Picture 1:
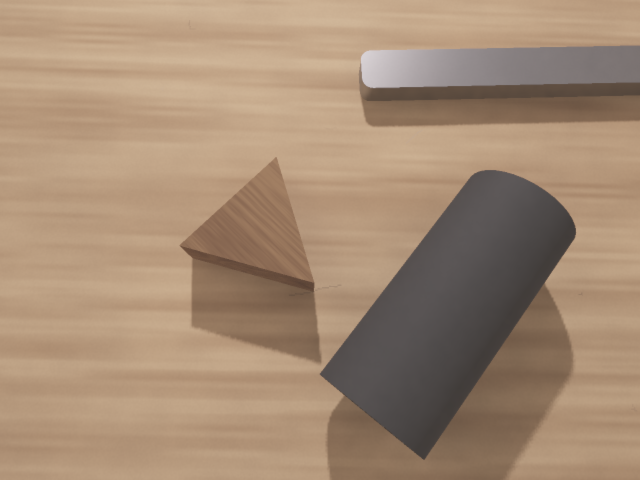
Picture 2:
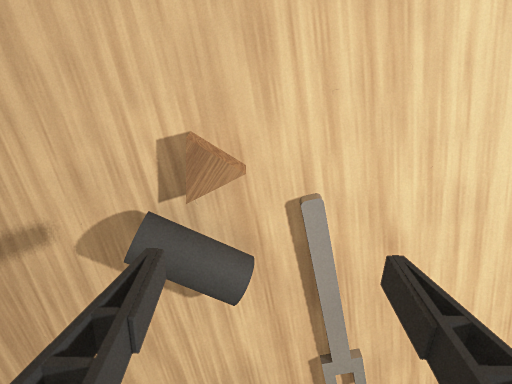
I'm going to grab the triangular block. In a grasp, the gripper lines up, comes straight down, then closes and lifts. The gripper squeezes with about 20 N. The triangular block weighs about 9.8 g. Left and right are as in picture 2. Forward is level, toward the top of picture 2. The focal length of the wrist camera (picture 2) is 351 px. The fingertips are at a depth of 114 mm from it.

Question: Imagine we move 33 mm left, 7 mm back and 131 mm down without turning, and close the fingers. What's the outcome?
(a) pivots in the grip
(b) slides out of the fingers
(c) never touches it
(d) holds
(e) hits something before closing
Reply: d

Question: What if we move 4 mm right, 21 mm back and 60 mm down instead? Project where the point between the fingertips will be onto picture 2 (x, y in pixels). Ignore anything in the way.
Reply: (274, 233)

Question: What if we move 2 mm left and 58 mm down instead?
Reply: (262, 196)
